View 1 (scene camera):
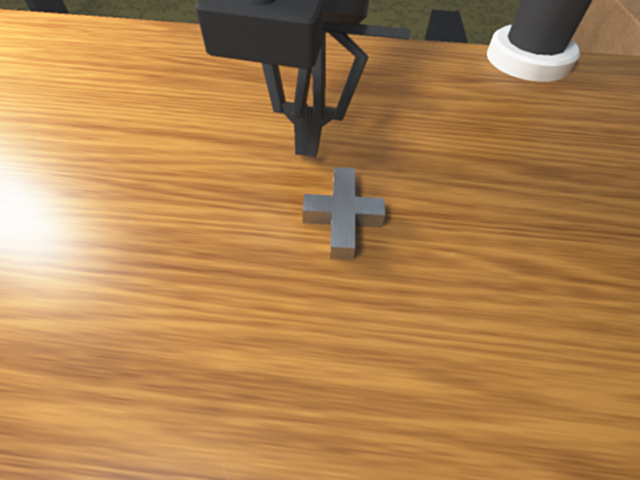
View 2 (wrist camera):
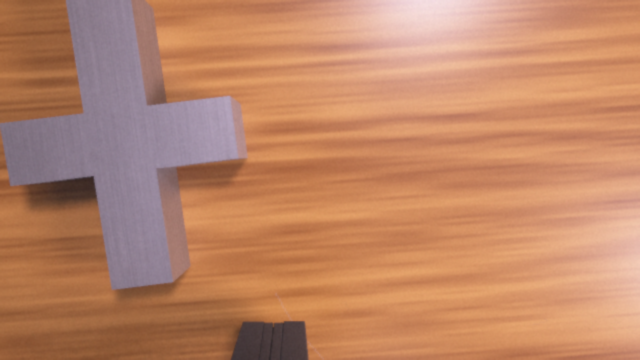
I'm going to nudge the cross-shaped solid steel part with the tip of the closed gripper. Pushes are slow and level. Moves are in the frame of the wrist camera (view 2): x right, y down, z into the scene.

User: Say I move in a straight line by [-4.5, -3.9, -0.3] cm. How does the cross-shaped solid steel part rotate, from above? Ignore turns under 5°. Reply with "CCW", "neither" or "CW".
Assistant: CW

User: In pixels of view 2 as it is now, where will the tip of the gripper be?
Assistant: [104, 197]

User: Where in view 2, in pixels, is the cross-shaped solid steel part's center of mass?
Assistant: [133, 142]
